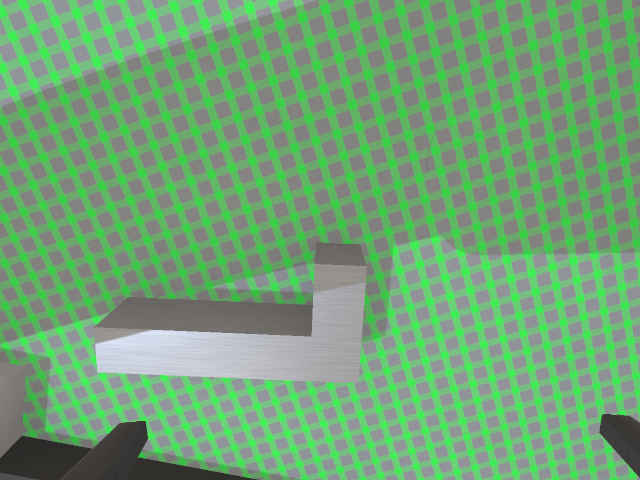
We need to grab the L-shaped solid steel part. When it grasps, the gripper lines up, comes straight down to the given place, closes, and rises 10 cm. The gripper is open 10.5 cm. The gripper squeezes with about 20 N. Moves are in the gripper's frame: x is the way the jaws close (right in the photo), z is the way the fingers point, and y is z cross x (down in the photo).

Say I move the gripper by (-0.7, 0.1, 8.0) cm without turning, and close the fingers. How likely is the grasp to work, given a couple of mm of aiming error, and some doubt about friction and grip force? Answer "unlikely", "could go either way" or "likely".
could go either way

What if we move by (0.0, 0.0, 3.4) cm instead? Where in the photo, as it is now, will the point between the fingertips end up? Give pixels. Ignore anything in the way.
(360, 354)

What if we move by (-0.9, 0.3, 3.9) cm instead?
(331, 356)

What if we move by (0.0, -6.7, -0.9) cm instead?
(380, 130)

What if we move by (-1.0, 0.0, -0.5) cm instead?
(329, 439)

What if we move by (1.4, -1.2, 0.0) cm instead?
(435, 378)

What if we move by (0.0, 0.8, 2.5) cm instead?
(363, 394)

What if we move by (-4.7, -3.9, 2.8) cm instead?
(190, 239)

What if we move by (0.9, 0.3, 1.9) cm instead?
(399, 389)
